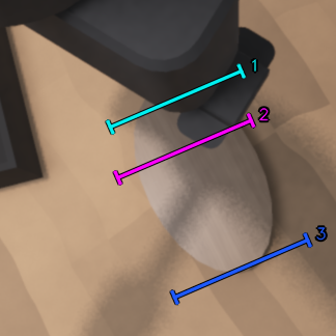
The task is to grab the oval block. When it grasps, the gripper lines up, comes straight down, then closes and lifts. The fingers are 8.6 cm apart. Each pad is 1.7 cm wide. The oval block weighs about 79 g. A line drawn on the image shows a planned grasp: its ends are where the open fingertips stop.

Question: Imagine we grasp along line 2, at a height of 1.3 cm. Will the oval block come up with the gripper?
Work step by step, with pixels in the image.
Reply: Open fingertips: (117, 177) and (251, 120)
Way in: clear.
The fingers overlap it by 0.8 cm from their tips.
Width at the pads: 6.5 cm
Once gripped, the pads press on it about 10° from head-on.
Weight: about 79 g
Center of mass: (203, 180), 2.1 cm horizontally from the middle of where it's gripped
The pads can hold that.
Answer: Yes.
